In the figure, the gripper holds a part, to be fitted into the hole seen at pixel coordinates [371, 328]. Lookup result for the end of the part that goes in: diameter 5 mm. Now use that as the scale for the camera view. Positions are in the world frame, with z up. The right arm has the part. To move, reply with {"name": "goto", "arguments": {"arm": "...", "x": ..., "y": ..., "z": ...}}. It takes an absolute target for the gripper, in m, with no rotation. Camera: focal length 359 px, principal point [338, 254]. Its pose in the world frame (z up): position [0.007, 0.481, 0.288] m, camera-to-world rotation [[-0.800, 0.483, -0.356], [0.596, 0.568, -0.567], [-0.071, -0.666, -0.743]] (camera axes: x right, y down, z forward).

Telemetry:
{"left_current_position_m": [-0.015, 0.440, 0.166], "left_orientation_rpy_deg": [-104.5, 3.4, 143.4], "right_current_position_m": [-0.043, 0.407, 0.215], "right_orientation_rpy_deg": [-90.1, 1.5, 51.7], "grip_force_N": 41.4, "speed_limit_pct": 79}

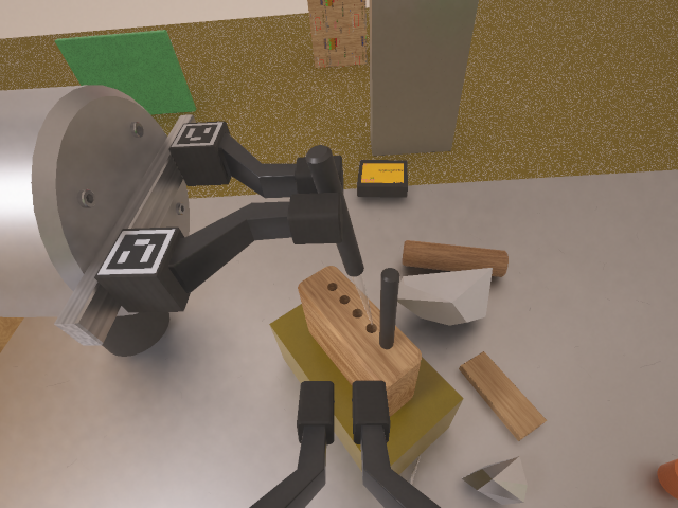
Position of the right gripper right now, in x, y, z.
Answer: [-0.043, 0.407, 0.215]
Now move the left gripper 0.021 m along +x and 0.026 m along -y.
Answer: {"name": "goto", "arguments": {"arm": "left", "x": 0.006, "y": 0.414, "z": 0.166}}
